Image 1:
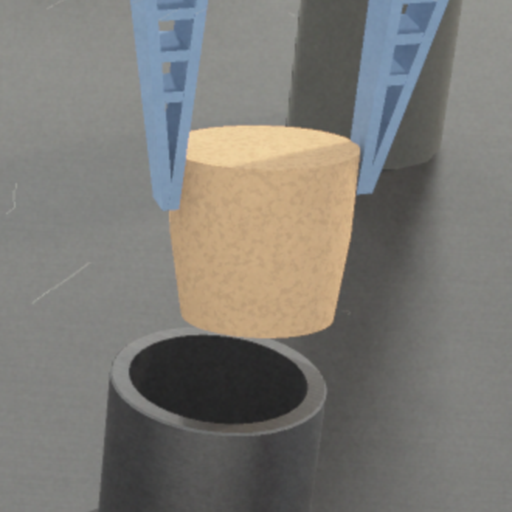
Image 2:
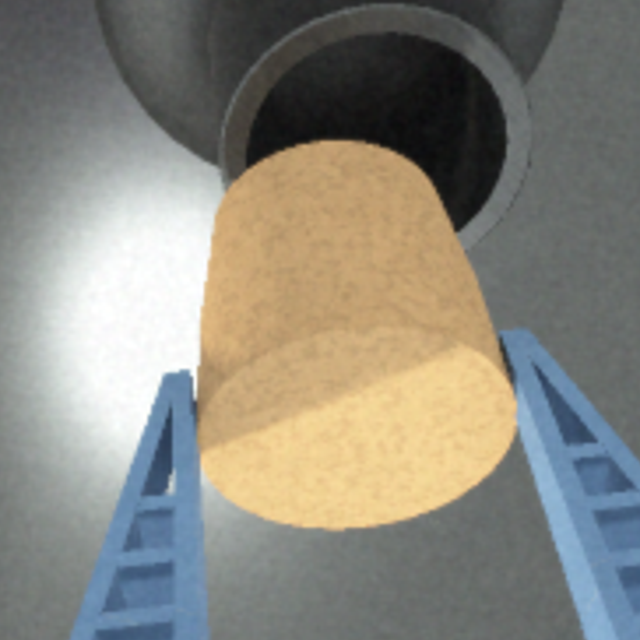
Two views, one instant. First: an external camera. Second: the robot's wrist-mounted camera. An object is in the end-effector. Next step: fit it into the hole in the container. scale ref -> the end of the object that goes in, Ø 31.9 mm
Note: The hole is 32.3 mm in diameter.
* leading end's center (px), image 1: x=256, y=315
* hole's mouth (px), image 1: x=217, y=378
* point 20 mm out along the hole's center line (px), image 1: x=228, y=281
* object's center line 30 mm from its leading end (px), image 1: x=262, y=154
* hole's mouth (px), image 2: x=377, y=154
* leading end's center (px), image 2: x=326, y=228
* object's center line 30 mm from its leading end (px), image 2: x=355, y=426
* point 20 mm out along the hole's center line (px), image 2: x=399, y=242
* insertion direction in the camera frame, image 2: [-0.07, -0.61, 0.79]
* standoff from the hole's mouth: 10.7 mm
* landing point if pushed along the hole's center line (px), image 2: x=318, y=182
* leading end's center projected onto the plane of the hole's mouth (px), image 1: x=250, y=366
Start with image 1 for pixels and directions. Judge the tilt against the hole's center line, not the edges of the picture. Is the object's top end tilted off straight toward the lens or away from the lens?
Away from the lens, 11 degrees.
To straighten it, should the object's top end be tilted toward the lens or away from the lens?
Toward the lens, 11 degrees.
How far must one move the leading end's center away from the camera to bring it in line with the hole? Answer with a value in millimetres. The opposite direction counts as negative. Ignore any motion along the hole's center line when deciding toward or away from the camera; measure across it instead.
-5.8
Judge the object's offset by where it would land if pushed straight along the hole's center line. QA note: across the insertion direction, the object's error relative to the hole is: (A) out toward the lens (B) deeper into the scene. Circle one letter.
B
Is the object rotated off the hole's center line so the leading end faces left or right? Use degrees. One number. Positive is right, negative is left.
4
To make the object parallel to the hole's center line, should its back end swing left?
no
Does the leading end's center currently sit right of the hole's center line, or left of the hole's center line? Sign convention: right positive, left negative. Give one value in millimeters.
5.7
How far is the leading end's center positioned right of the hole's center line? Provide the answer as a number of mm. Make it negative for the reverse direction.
5.7
